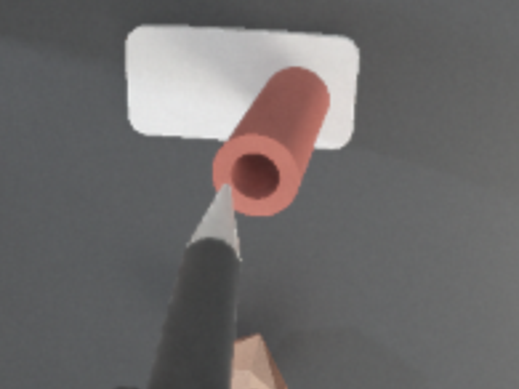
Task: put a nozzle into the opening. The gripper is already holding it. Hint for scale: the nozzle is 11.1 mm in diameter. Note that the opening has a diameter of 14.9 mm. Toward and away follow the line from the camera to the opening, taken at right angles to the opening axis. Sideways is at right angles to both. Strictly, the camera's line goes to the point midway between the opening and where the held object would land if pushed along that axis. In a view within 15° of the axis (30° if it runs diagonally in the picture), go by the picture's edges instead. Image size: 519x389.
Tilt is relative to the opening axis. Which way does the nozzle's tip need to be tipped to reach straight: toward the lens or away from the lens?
Toward the lens, by 13°.
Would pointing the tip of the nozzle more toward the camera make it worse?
No
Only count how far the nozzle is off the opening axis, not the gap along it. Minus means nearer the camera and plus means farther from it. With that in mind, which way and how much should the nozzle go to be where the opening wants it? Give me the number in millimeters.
+10 mm
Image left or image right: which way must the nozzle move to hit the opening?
Image right
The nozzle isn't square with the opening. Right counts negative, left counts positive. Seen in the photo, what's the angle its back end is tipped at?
-6°
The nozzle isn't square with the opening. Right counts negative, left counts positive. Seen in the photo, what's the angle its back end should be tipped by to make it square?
6°
